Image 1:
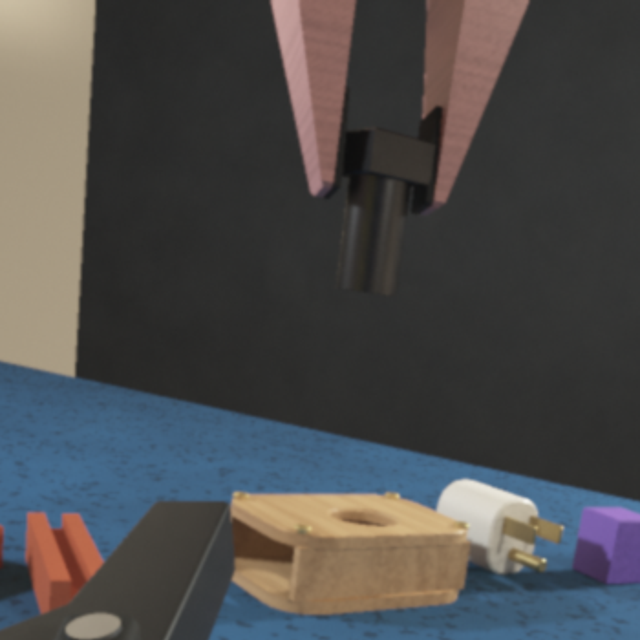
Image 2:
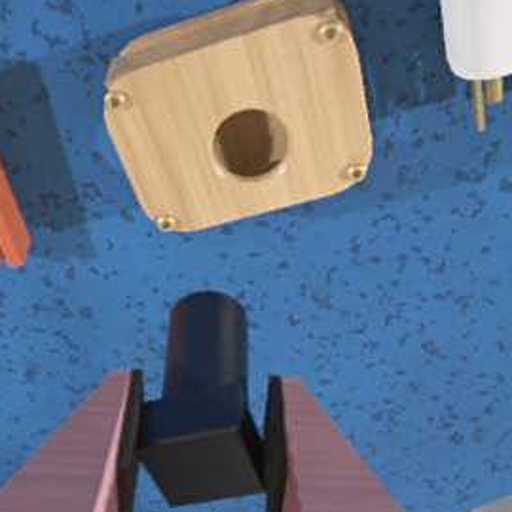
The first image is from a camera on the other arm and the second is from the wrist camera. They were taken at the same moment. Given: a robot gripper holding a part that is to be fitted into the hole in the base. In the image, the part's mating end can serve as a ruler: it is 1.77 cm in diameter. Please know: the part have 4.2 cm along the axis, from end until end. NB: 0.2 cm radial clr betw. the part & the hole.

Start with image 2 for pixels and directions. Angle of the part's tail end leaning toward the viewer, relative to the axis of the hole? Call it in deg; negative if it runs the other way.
0
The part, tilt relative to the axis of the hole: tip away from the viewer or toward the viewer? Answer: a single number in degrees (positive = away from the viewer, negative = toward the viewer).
0
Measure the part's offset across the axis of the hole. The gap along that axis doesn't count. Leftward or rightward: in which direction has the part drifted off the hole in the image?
Leftward
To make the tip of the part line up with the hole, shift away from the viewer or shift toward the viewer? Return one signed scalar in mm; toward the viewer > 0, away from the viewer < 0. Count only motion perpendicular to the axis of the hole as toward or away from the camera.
+5.4
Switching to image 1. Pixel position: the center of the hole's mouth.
x=363, y=516
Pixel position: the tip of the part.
x=366, y=292
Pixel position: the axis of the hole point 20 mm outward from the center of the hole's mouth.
x=372, y=453
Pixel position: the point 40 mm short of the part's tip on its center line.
x=384, y=145
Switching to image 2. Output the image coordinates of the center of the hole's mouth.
x=250, y=149
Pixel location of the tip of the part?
x=208, y=322
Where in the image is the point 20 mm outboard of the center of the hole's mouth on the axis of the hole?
x=251, y=187
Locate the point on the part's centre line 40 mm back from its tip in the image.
x=202, y=462
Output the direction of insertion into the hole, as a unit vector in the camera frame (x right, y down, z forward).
[0.03, -0.74, 0.67]
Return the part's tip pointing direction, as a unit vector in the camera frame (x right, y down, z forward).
[0.03, -0.74, 0.67]
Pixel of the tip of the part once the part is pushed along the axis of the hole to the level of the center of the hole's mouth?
x=215, y=166
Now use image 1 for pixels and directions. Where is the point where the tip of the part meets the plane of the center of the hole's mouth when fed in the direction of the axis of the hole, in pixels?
x=337, y=518
